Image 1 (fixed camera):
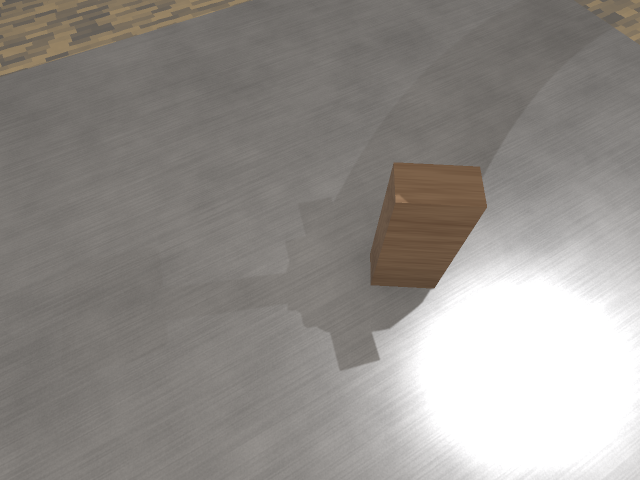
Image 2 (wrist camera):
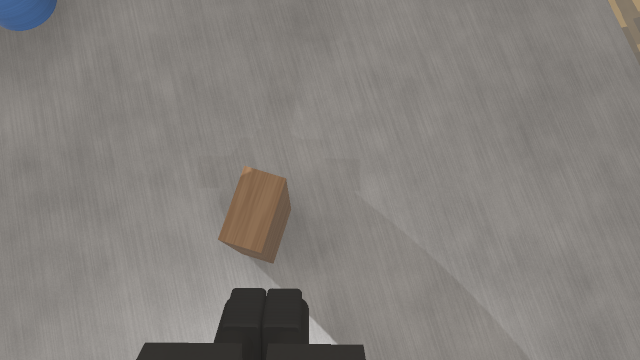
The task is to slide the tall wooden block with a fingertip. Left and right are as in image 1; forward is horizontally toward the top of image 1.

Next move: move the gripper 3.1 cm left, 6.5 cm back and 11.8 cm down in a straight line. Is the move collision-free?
No.
